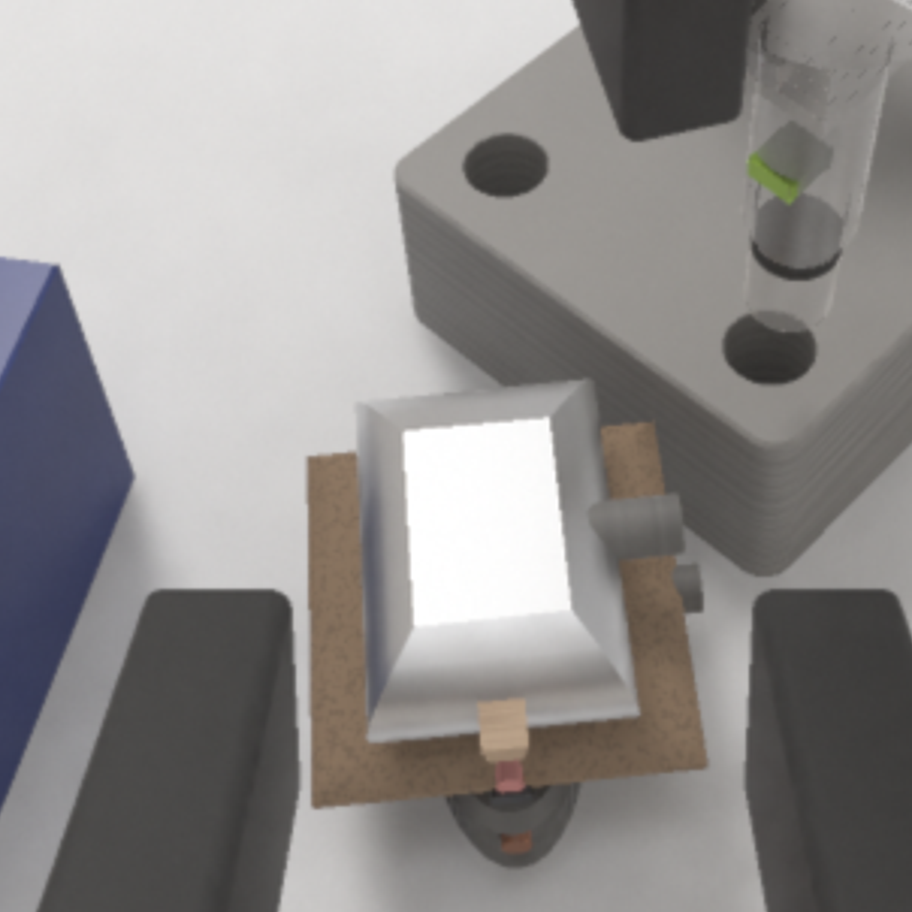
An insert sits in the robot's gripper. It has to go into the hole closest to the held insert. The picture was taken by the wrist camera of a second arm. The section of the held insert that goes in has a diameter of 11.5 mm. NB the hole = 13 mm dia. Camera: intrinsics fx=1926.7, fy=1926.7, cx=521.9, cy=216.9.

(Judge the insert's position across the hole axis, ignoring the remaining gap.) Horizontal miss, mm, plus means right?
1.8 mm
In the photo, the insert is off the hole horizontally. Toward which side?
The right side
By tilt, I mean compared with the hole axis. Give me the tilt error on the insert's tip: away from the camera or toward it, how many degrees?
Away from the camera, 5°
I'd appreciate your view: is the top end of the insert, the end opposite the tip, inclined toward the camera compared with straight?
Yes
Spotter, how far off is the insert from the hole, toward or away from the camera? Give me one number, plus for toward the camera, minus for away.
+5.5 mm
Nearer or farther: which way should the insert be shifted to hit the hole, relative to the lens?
Farther
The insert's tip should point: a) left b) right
b
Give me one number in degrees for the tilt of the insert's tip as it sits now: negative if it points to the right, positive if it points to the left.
+2°
